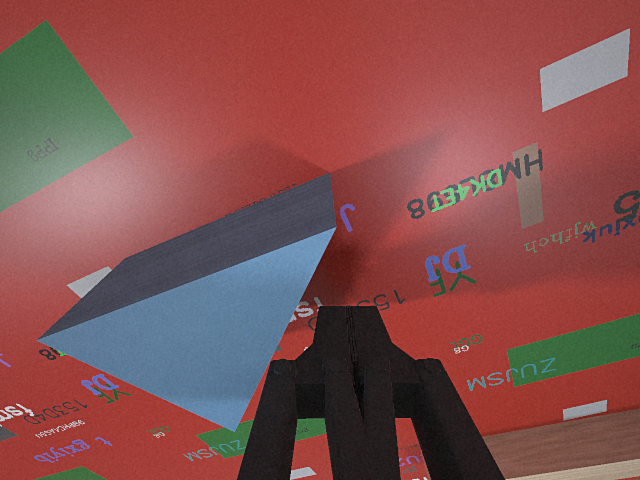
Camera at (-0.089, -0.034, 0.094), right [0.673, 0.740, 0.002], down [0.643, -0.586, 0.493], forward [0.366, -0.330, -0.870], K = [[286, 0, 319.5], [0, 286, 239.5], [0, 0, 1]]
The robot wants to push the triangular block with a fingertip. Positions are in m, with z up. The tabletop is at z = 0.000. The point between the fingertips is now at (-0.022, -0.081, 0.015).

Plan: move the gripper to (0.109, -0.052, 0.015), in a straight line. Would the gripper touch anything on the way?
No.
